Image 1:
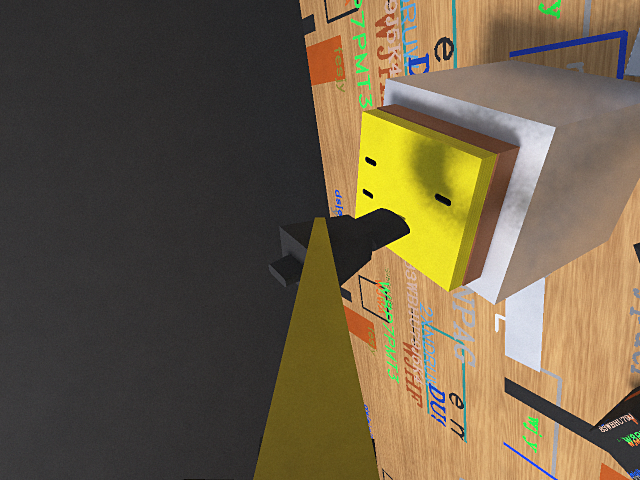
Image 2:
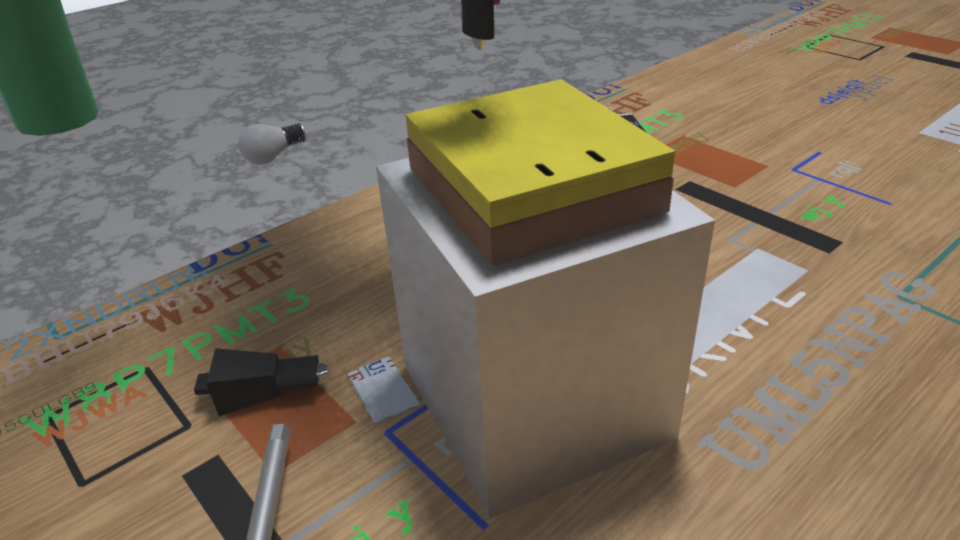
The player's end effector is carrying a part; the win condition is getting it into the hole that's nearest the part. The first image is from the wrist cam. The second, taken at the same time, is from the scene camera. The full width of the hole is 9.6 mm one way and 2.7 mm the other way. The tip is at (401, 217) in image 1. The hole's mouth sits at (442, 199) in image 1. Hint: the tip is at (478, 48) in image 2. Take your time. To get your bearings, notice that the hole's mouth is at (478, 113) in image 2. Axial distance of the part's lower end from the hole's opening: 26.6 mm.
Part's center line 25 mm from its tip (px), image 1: (359, 236)
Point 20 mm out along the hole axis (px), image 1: (412, 210)
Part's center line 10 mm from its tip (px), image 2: (477, 21)
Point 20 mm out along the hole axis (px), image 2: (476, 65)
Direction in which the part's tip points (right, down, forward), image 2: [0.02, 0.85, 0.53]
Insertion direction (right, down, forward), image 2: [0.05, 0.81, 0.59]
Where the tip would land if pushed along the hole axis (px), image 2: (481, 113)
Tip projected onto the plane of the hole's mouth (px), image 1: (442, 202)
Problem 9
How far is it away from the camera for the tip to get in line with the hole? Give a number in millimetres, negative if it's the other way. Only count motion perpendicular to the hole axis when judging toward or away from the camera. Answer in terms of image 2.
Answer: -0.7
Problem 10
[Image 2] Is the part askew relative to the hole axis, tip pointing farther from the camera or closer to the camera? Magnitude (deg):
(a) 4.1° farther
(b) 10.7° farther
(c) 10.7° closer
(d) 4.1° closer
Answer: d
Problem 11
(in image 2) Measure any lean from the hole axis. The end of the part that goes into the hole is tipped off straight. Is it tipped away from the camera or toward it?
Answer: toward
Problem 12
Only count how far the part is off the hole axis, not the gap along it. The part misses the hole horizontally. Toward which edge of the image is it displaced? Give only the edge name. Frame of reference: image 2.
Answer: right
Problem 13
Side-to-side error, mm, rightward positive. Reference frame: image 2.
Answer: 1.2 mm
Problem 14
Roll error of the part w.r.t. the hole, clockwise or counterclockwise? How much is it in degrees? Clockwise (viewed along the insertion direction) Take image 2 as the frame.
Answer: 0.0°
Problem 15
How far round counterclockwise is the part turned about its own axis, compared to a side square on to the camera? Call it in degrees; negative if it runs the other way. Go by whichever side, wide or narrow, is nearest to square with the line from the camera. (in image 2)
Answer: +24.1
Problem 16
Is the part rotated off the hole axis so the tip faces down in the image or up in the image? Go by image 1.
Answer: Up
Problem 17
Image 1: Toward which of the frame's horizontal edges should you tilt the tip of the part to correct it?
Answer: Toward the bottom edge
